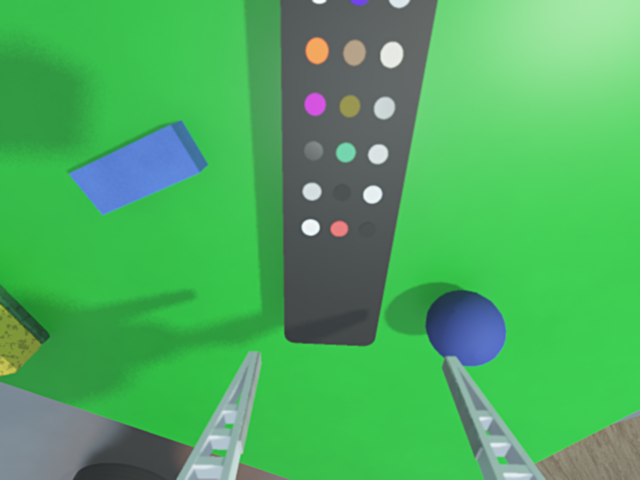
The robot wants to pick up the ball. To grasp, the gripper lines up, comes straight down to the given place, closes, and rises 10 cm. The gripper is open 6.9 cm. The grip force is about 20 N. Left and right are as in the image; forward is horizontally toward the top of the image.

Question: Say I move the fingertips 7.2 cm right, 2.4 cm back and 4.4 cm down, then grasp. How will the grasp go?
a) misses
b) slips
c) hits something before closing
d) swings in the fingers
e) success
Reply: e
